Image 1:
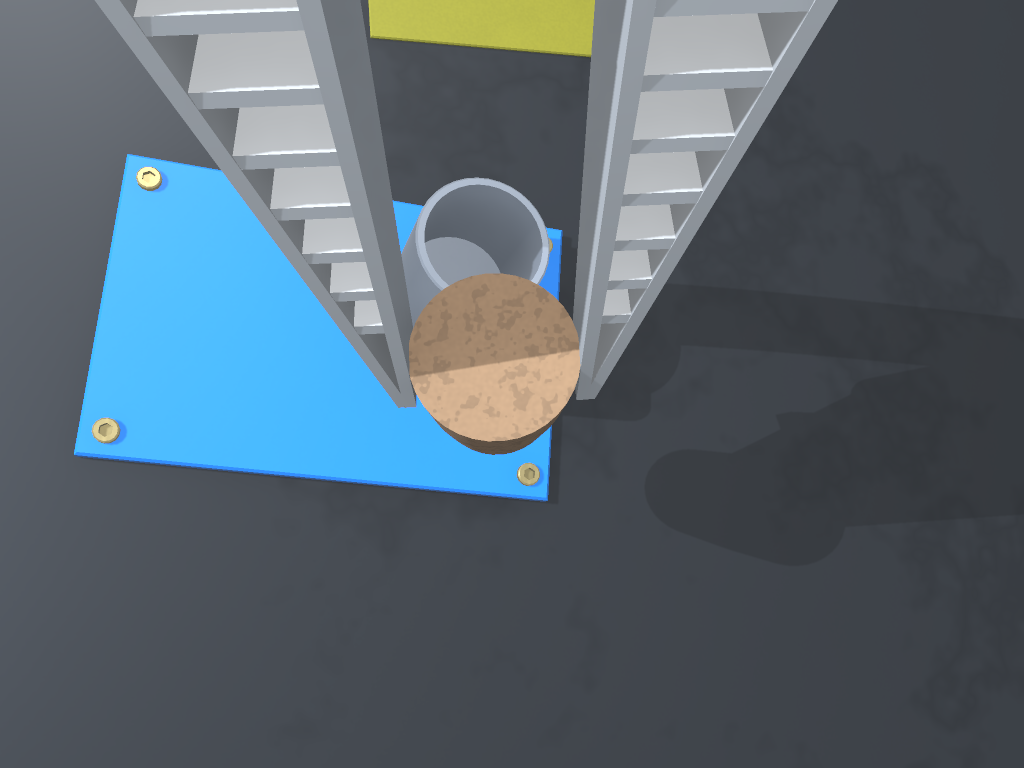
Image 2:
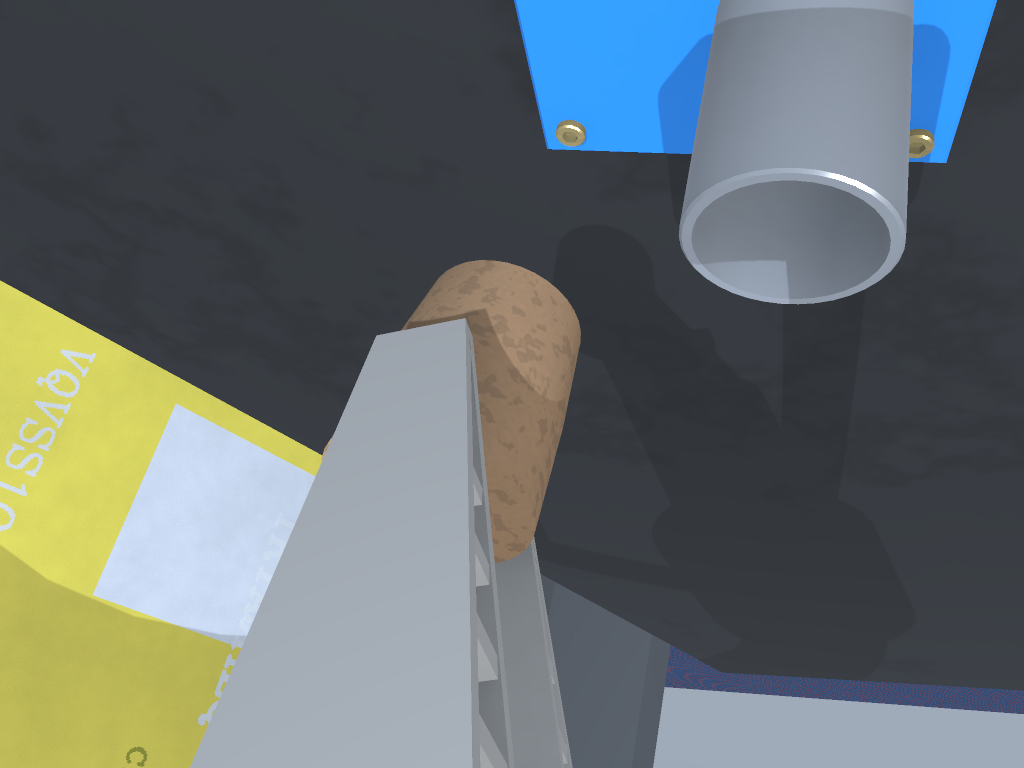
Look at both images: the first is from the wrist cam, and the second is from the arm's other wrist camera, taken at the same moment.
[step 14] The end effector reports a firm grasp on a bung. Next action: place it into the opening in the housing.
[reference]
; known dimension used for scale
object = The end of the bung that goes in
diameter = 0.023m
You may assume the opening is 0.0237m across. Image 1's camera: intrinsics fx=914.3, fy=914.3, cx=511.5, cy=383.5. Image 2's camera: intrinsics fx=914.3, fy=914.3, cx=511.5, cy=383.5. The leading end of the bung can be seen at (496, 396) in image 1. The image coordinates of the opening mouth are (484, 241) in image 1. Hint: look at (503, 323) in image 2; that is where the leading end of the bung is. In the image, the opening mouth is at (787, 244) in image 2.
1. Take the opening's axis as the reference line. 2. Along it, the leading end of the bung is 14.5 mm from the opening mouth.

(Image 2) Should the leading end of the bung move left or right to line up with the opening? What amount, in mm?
Right, 33 mm
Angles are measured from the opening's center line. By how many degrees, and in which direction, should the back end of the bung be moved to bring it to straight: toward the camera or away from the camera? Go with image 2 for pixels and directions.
15°, away from the camera
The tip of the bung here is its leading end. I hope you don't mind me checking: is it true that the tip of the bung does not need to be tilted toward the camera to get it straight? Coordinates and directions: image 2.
No
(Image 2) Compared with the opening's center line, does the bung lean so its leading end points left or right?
Right
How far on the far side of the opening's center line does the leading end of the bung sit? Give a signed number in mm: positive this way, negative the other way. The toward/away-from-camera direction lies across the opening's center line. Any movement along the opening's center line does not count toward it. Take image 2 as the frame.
7
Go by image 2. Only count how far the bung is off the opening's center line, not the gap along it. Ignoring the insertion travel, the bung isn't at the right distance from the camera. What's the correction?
Bring it closer to the camera.
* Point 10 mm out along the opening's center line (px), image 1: (497, 222)
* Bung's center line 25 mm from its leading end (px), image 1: (494, 361)
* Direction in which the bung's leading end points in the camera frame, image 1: [-0.01, 0.21, 0.98]
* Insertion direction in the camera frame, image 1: [-0.27, 0.21, 0.94]
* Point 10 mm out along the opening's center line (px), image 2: (780, 311)
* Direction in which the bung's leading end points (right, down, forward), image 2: [0.28, -0.71, 0.65]
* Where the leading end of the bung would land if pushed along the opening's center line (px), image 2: (527, 233)
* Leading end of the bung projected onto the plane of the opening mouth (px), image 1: (476, 411)
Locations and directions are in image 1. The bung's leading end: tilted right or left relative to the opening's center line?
Right
